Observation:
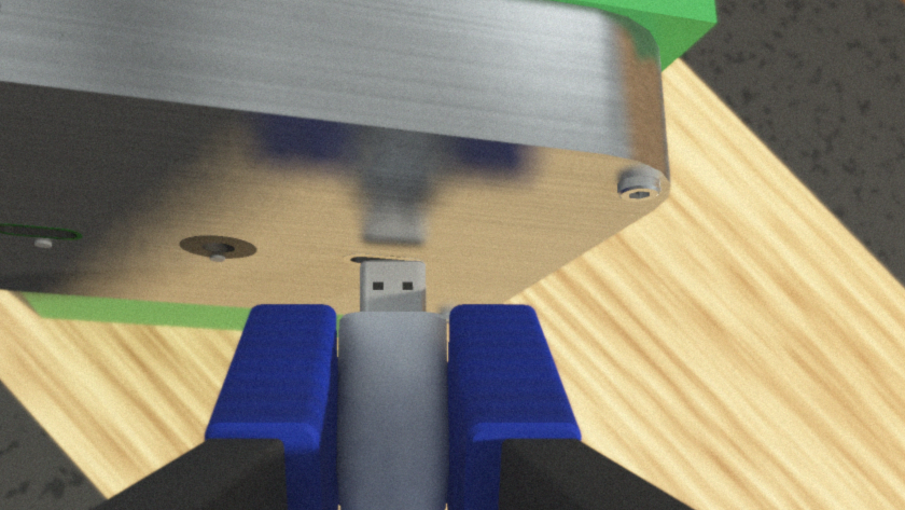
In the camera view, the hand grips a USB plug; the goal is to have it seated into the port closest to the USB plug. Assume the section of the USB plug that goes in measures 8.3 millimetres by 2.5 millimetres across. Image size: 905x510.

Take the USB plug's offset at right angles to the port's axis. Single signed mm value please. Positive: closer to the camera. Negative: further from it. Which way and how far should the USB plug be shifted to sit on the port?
-4

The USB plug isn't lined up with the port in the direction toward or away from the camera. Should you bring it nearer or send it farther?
Farther

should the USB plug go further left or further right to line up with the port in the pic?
further left

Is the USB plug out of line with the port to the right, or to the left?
right

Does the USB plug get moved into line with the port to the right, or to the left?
left
